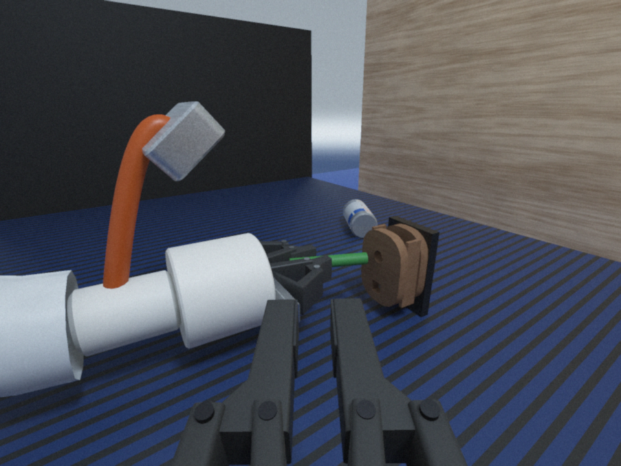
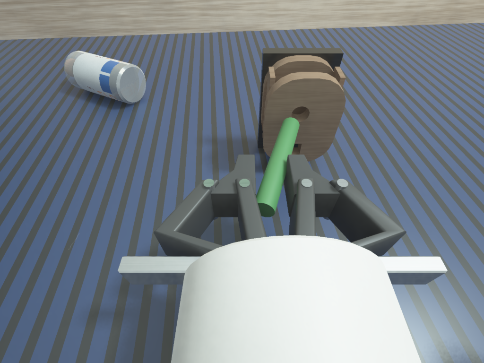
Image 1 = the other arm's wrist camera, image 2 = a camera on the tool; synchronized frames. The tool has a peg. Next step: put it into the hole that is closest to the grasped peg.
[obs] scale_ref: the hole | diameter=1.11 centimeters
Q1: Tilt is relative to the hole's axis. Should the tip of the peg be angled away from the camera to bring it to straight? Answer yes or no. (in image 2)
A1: no
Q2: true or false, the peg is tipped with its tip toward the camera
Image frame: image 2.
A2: false
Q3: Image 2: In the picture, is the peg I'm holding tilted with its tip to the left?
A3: No
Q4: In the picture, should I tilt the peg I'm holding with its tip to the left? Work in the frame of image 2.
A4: Yes
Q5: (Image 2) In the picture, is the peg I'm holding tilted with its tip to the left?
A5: No
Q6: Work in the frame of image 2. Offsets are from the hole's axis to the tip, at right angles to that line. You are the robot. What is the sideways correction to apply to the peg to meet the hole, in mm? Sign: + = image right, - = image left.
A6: +7 mm
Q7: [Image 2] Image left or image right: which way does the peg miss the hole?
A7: Image left
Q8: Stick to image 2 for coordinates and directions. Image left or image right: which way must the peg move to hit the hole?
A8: Image right
